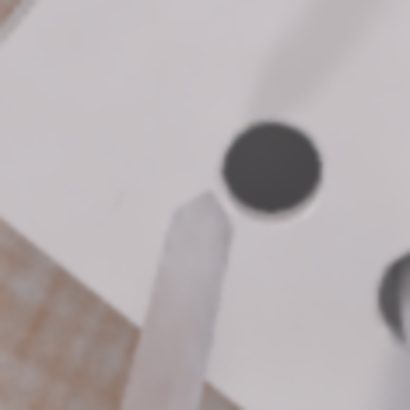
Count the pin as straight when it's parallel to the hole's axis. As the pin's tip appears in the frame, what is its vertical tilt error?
Tip tilted up
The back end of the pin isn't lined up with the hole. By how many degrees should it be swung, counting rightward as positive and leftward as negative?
+3.9°
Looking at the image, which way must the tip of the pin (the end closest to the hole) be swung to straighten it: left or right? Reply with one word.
left
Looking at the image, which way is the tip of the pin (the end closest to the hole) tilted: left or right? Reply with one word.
right
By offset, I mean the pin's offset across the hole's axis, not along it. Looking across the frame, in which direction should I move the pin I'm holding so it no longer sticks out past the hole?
To the right.
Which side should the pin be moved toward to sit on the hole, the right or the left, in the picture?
right
